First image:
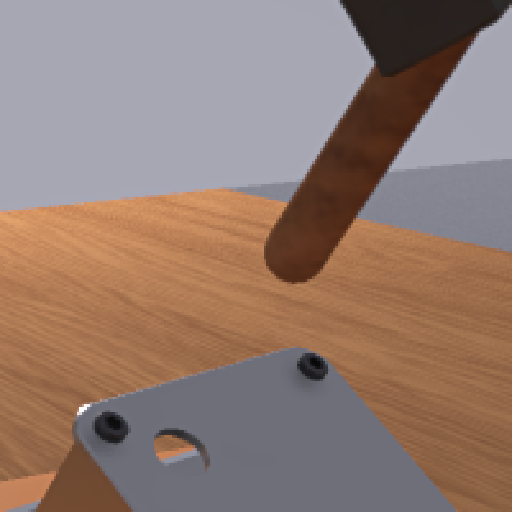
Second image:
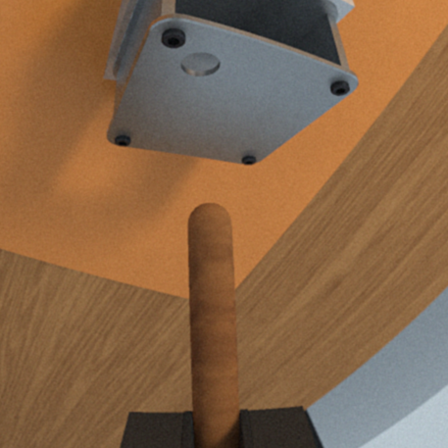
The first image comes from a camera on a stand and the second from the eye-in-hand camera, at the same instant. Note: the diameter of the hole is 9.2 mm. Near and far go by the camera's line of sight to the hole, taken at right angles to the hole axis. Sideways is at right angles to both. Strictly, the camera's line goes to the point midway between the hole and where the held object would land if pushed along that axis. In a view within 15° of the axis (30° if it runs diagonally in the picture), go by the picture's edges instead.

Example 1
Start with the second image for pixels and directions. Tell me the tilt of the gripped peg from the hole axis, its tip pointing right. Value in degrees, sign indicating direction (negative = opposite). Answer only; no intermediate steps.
0

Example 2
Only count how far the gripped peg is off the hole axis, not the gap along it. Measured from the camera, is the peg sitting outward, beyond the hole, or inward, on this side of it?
Inward

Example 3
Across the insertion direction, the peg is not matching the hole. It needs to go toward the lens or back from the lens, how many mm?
Back from the lens, 1.9 mm.
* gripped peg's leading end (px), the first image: (281, 273)
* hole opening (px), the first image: (181, 452)
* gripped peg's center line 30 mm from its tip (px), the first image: (395, 95)
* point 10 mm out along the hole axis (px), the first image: (210, 408)
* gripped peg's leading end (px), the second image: (209, 204)
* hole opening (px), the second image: (200, 64)
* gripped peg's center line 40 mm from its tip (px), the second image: (216, 419)
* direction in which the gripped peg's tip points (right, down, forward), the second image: [-0.03, -0.97, 0.25]
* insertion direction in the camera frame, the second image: [-0.03, -0.97, 0.25]
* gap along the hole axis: 35.1 mm
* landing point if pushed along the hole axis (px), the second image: (204, 59)
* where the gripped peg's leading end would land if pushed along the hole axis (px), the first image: (173, 441)

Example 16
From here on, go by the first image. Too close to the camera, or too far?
Too far.

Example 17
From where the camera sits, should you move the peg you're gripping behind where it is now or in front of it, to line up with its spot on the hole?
In front
